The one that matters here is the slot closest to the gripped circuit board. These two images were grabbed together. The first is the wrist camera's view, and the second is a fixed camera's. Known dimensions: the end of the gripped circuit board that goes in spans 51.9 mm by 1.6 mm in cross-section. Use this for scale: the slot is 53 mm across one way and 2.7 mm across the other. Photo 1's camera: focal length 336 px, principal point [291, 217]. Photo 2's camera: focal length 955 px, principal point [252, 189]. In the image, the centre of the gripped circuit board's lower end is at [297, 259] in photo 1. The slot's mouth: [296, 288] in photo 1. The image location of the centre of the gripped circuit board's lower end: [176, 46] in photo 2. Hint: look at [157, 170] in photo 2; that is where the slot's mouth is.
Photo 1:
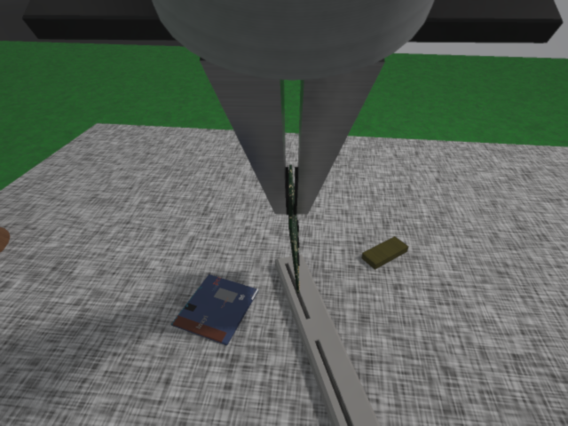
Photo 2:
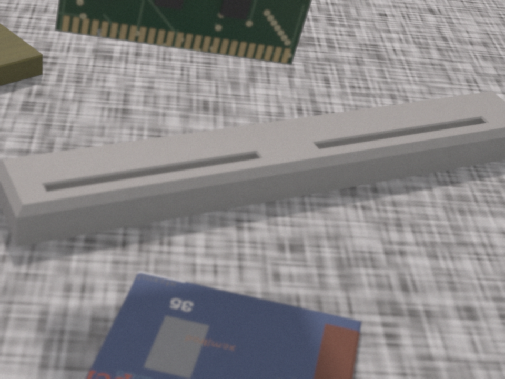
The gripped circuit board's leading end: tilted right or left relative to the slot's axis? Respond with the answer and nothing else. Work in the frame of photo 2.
Left
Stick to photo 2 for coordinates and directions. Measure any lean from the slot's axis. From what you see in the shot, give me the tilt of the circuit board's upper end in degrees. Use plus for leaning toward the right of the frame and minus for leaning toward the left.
7°
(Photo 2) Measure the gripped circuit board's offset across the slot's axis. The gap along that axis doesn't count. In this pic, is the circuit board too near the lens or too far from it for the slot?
Too far
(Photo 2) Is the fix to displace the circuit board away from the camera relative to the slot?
No
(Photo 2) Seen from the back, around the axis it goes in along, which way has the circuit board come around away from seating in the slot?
Clockwise
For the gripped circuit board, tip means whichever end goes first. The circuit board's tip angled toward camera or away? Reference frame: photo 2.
away
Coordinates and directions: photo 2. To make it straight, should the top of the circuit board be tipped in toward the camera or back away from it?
It should be tipped 4 degrees back away from the camera.
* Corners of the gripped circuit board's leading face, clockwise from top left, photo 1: [296, 231], [298, 231], [299, 292], [296, 292]
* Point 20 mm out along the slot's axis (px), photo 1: [296, 269]
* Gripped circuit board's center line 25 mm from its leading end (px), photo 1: [294, 233]
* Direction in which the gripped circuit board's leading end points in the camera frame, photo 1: [0.08, 0.71, 0.70]
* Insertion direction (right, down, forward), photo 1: [-0.01, 0.79, 0.61]
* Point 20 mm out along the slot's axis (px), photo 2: [162, 94]
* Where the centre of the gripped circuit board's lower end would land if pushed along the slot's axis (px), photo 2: [166, 169]
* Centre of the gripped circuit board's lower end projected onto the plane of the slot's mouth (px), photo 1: [296, 291]
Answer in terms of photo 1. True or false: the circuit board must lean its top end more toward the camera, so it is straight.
False
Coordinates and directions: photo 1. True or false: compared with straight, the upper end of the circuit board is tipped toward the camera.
True
